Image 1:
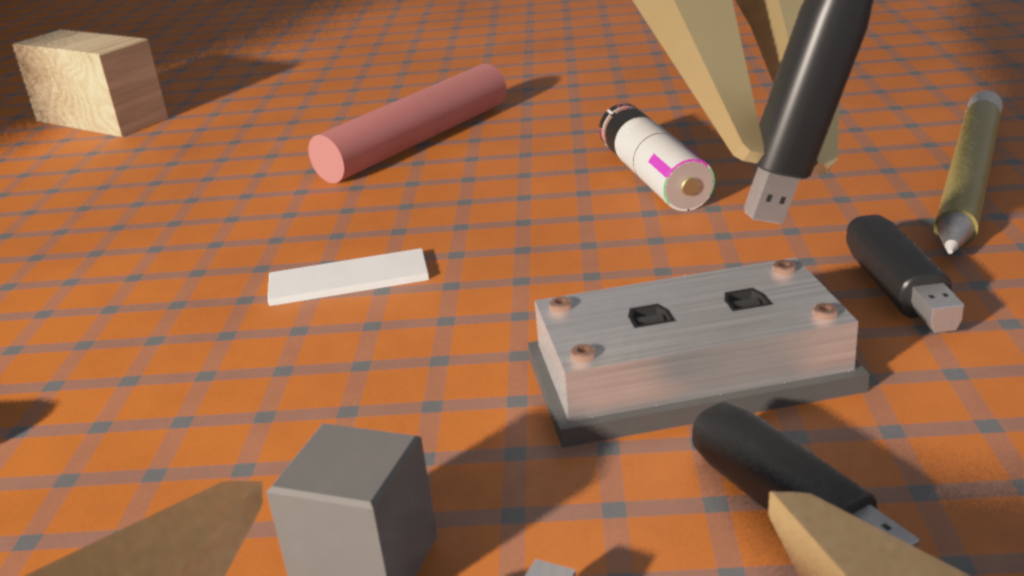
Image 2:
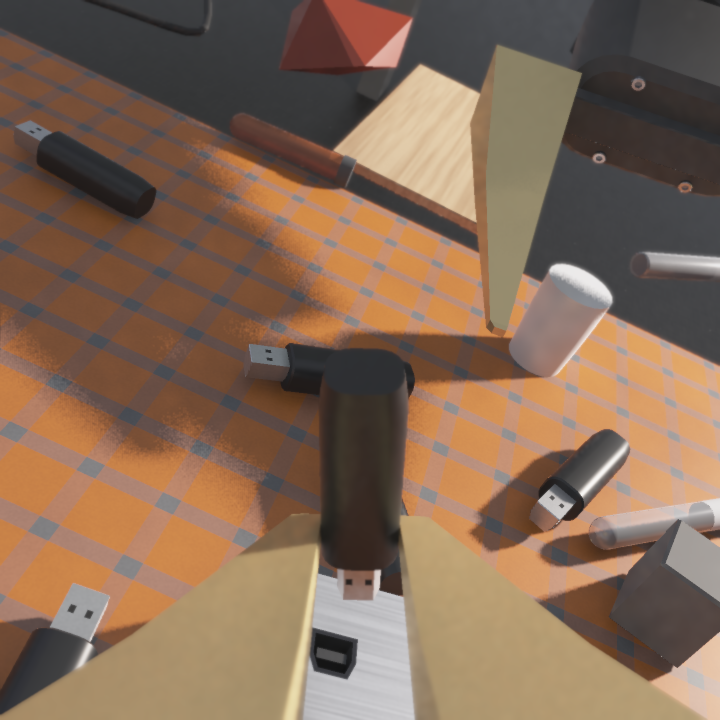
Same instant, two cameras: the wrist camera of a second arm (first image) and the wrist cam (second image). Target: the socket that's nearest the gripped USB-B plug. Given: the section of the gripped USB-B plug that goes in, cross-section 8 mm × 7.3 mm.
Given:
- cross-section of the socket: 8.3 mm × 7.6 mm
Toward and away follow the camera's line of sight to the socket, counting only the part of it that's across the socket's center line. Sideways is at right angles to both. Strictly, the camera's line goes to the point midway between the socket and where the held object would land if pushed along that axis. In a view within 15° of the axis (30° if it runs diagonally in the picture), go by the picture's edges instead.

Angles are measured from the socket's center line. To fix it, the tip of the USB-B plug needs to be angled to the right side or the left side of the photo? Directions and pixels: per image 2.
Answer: It needs to be angled to the left side.
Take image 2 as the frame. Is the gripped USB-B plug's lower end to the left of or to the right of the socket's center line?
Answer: left
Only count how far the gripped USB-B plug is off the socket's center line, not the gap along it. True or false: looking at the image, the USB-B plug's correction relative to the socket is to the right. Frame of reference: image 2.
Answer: True
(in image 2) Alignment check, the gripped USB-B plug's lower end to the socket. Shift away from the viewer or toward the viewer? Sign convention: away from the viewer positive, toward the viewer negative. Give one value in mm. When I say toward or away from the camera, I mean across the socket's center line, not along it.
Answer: 0
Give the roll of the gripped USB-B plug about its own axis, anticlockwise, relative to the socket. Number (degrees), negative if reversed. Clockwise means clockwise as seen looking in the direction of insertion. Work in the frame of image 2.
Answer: 2.9
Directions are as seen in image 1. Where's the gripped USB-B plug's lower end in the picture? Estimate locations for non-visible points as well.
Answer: [760, 215]
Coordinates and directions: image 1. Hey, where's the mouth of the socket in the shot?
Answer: [745, 298]
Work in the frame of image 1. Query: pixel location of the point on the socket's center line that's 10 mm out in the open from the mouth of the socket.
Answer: [746, 262]
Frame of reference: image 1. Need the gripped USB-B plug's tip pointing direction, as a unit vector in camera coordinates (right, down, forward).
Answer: [-0.24, 0.88, 0.41]
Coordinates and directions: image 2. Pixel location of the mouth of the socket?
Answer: [332, 653]
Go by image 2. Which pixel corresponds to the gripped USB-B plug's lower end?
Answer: [358, 584]
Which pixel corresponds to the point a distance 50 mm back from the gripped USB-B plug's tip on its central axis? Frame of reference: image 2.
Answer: [364, 383]
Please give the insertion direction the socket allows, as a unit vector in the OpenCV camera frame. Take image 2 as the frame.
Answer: [-0.35, 0.72, 0.60]
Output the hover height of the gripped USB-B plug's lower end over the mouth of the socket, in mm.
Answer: 22 mm
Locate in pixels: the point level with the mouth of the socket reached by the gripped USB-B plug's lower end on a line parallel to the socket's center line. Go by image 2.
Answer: [321, 644]
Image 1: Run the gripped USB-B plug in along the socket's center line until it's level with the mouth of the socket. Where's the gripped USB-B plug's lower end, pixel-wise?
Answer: [758, 299]
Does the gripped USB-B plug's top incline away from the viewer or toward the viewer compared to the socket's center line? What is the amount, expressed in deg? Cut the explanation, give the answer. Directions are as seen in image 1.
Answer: away, 7.3°
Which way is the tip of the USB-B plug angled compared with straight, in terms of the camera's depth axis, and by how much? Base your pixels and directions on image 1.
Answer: Toward the camera, 7.3°
